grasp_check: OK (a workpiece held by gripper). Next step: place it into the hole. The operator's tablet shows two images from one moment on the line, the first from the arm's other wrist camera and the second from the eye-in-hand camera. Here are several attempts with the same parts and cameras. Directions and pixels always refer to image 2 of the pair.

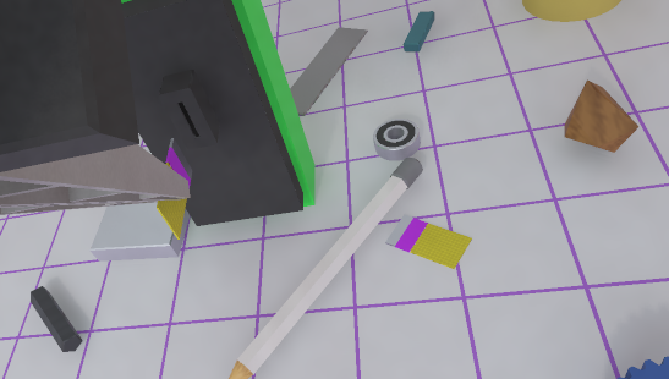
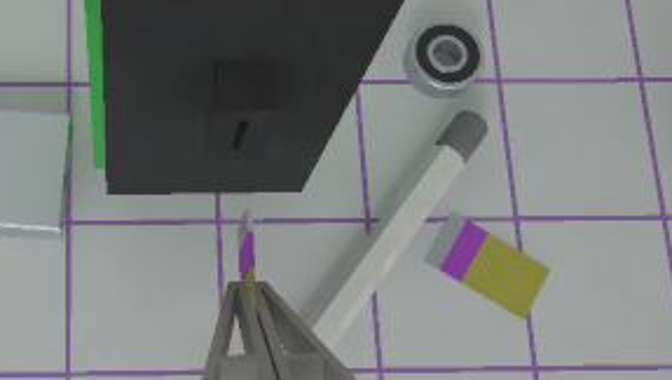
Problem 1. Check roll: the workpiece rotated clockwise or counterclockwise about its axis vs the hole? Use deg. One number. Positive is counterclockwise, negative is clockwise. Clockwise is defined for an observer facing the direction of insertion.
0

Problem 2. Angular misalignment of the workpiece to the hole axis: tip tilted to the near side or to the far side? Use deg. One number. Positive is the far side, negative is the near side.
0

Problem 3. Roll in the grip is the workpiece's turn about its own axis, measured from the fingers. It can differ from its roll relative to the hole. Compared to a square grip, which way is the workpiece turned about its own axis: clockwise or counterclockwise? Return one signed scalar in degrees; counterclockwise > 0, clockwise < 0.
0

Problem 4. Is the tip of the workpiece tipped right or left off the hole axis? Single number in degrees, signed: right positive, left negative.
0

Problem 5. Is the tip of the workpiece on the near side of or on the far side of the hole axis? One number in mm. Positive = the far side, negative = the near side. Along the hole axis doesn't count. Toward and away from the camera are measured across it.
0.0

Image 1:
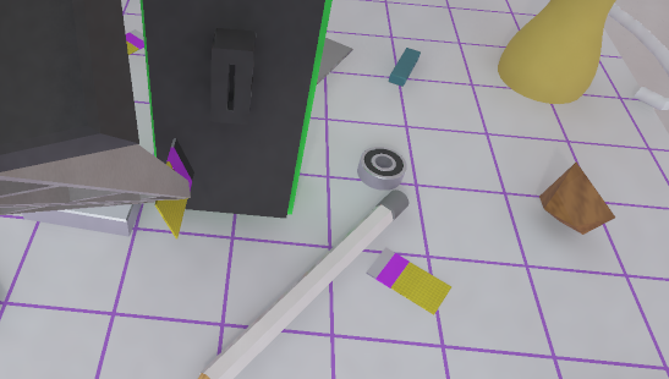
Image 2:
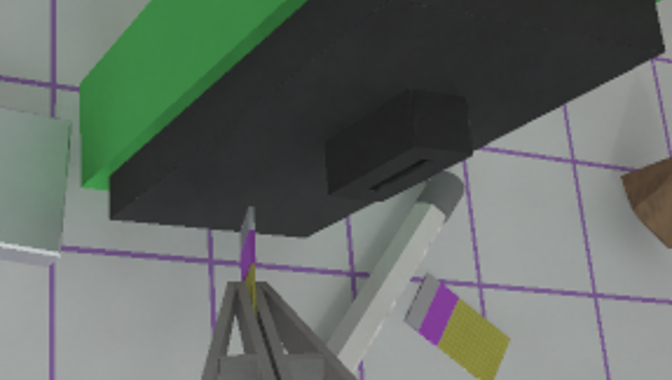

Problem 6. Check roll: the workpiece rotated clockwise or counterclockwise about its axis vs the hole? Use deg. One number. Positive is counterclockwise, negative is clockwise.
21

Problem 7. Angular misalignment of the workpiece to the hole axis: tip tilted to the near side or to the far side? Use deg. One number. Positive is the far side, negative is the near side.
2

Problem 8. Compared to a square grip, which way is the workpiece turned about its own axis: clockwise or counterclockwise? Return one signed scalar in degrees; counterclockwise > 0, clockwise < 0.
0

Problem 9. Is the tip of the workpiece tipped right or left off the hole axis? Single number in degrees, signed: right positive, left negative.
2

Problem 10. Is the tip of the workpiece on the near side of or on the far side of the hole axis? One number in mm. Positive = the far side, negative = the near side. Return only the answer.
14.7

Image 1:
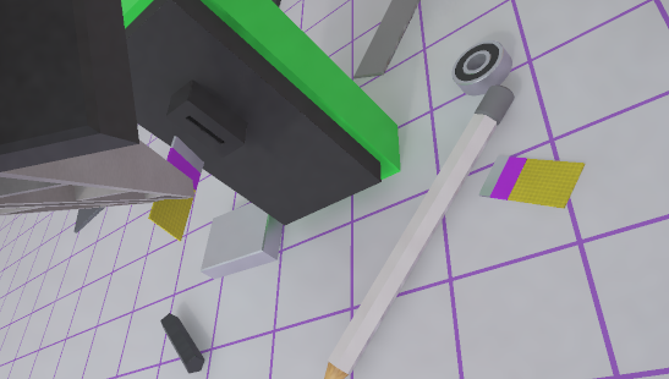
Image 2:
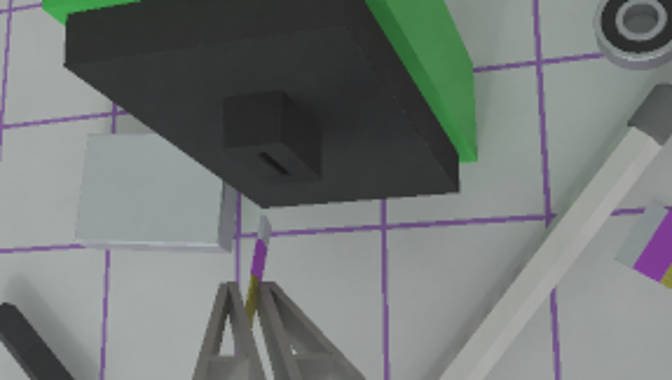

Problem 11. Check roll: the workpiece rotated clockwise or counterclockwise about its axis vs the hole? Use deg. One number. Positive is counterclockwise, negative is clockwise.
-16

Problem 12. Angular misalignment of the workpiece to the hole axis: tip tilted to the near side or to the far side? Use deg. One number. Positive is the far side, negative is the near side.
-6

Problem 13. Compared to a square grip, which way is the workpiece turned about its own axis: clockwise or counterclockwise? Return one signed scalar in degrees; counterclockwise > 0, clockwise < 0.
12

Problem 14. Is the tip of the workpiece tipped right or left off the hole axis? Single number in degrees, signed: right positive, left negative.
10

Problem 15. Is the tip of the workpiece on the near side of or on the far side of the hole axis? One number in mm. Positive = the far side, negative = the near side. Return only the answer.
-4.1

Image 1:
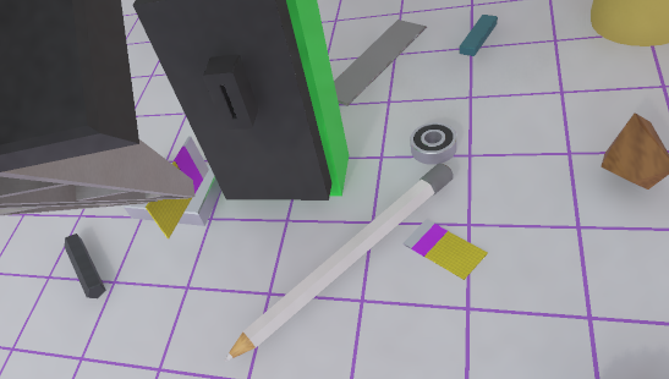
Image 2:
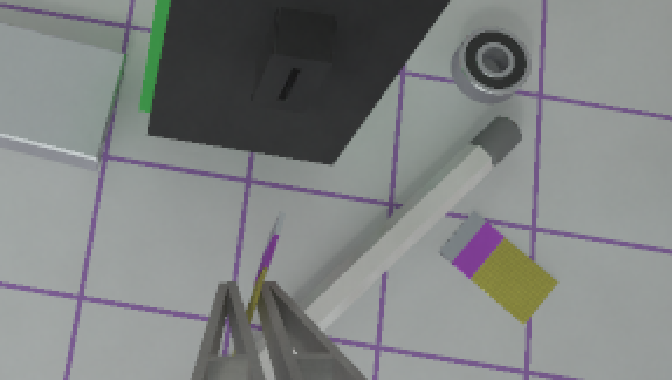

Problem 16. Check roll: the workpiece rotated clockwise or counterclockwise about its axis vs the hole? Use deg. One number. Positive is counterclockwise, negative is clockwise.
2

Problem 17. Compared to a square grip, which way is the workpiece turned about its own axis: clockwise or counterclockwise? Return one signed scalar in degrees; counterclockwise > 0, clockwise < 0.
0

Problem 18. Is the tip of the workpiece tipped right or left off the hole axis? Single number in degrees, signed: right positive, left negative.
10

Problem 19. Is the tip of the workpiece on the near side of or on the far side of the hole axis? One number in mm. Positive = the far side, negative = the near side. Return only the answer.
-5.6

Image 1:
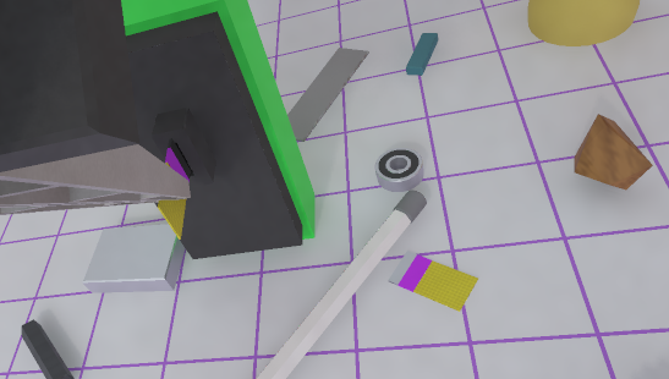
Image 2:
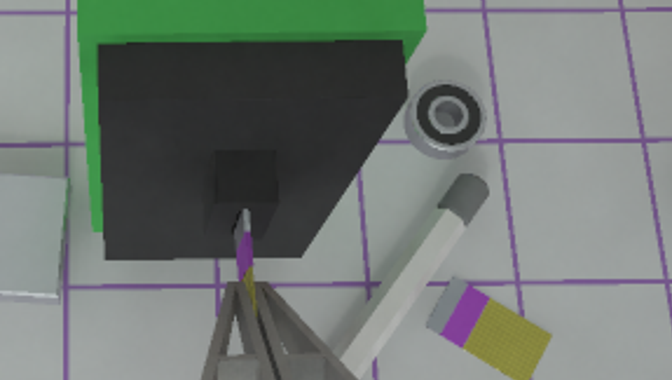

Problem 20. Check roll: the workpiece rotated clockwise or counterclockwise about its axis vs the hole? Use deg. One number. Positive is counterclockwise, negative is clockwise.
0

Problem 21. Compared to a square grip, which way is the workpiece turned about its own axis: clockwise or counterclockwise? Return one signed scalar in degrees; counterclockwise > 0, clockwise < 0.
0

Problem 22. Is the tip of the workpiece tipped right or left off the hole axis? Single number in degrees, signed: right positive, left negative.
-2

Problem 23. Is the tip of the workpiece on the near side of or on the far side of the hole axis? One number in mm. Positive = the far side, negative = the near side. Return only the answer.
-2.4
